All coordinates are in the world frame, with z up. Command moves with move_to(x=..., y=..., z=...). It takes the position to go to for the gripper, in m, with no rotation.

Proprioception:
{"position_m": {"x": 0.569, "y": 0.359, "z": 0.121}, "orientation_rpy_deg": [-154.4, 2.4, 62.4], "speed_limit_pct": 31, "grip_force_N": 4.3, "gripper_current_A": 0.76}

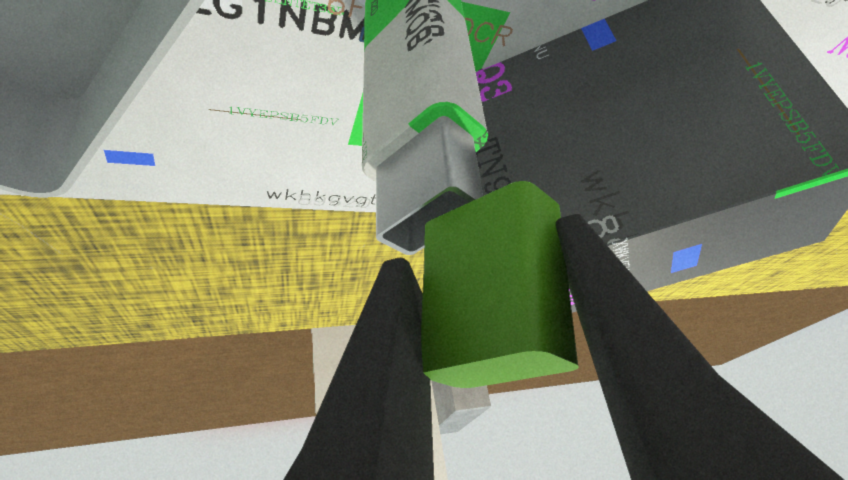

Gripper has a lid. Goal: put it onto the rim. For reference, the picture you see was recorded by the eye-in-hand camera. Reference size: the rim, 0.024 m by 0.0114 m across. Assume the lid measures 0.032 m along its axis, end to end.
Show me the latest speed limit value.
31%
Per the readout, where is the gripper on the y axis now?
0.359 m
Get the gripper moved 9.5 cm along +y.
move_to(x=0.569, y=0.454, z=0.121)
